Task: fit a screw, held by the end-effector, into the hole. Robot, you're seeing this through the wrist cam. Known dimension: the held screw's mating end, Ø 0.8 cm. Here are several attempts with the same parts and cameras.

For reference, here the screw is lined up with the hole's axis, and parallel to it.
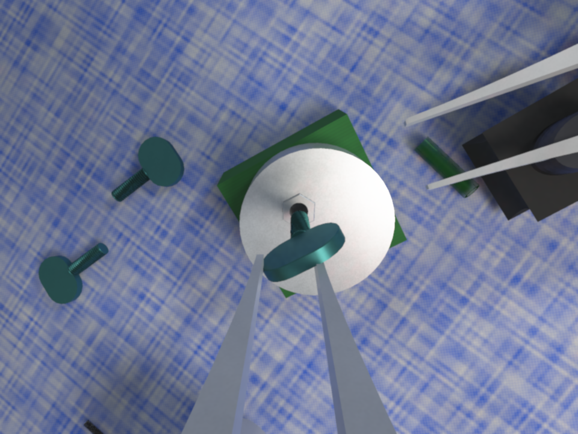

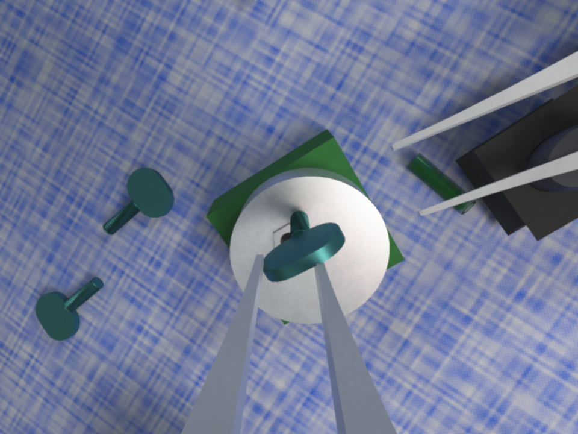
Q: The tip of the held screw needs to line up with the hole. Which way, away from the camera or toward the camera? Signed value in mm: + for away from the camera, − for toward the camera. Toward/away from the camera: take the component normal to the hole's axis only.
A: +11.1

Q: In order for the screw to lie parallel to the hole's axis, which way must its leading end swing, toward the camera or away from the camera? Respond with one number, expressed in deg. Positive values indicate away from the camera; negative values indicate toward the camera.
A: 0

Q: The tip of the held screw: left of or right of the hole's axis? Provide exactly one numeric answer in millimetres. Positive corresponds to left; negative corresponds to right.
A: -4.6
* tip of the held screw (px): [299, 218]
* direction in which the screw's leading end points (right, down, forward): [0.00, -0.31, 0.95]

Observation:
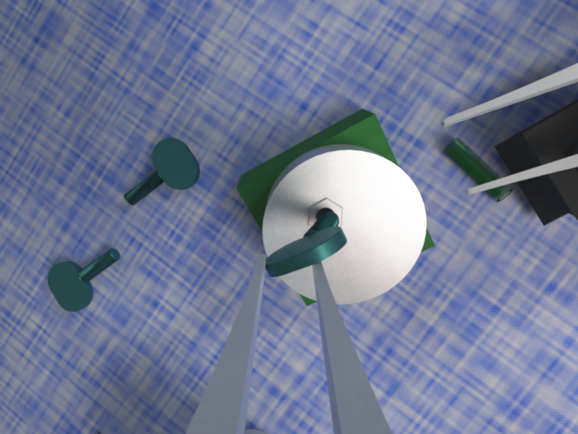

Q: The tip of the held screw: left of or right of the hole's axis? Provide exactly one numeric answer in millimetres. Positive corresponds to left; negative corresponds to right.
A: -1.7
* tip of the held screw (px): [330, 219]
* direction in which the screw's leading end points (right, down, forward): [0.36, -0.30, 0.88]

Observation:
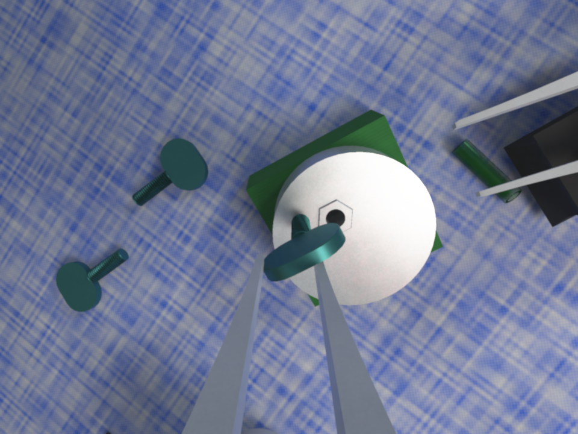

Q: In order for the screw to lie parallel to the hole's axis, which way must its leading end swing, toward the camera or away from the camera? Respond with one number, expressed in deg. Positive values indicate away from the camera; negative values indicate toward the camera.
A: -3

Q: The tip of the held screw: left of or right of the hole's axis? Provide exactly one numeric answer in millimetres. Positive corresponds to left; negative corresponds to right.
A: +15.0
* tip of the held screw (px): [300, 222]
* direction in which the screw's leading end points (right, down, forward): [0.01, -0.27, 0.96]

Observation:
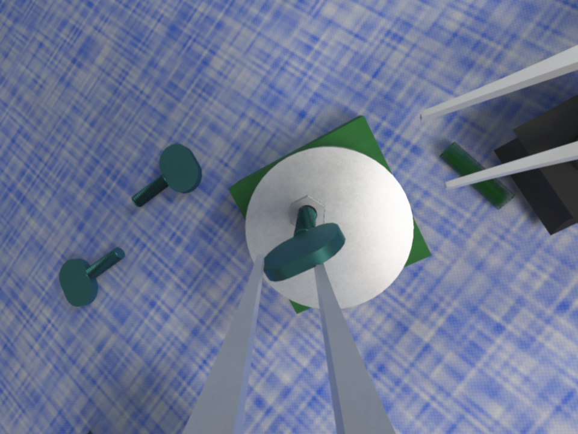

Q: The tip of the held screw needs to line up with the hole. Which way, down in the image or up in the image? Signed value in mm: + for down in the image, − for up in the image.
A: -0.1

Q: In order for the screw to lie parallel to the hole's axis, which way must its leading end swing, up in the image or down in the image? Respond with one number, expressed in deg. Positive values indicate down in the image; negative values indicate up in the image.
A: +9

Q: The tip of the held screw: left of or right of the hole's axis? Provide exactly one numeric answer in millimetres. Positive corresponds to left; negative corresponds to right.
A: 0.0
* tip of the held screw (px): [307, 215]
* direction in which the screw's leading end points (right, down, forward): [0.09, -0.35, 0.93]
